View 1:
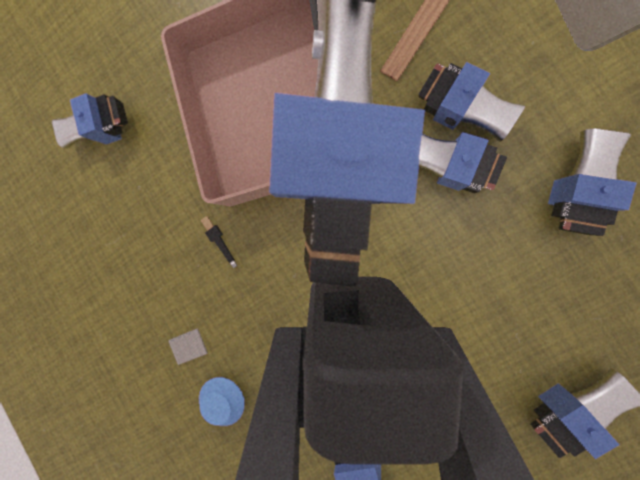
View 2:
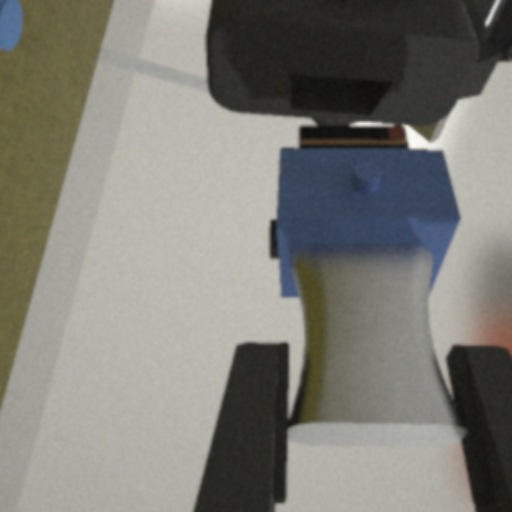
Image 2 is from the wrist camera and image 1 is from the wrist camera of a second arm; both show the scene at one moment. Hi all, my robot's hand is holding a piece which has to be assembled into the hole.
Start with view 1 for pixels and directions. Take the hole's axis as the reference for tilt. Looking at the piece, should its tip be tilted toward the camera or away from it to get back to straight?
away

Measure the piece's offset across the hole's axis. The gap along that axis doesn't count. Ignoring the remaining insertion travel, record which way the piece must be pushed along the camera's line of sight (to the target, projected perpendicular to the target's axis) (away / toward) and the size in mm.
Away, 4.3 mm

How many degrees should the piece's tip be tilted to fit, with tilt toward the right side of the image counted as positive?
4°

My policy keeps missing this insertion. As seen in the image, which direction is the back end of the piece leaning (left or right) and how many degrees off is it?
Right, 4 degrees

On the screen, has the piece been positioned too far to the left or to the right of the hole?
It has been positioned too far to the left.

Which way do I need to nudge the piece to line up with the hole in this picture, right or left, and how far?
Right, 4.7 mm
